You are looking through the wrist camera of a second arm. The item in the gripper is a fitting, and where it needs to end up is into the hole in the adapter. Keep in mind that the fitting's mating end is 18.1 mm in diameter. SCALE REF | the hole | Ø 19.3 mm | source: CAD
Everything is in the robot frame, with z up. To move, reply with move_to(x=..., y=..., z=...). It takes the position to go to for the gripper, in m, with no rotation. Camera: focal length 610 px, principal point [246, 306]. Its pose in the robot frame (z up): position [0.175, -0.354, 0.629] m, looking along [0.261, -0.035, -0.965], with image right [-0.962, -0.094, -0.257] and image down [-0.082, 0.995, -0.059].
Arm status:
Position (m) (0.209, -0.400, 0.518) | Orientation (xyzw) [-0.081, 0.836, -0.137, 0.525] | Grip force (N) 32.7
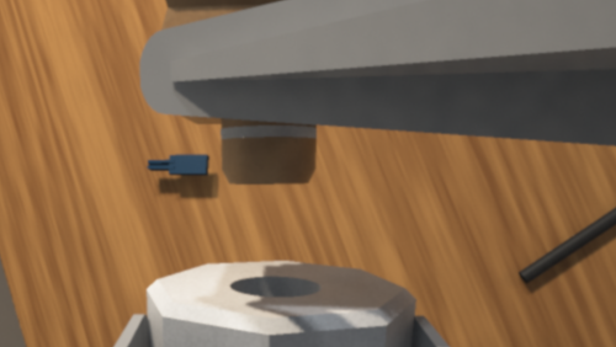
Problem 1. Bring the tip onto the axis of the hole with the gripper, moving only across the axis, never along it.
move_to(x=0.208, y=-0.402, z=0.513)
